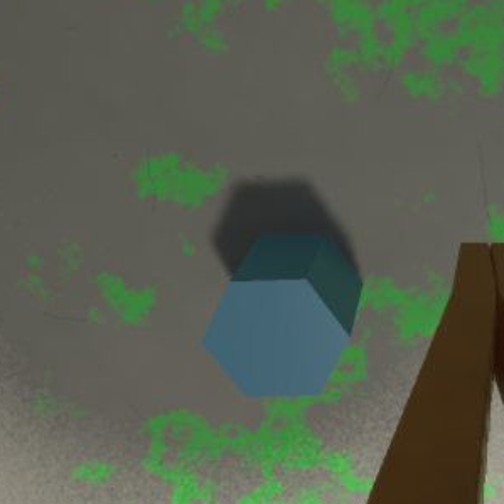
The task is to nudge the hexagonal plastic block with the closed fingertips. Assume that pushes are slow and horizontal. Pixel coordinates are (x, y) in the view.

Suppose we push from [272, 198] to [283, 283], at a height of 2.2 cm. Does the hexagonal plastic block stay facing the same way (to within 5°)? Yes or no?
Yes
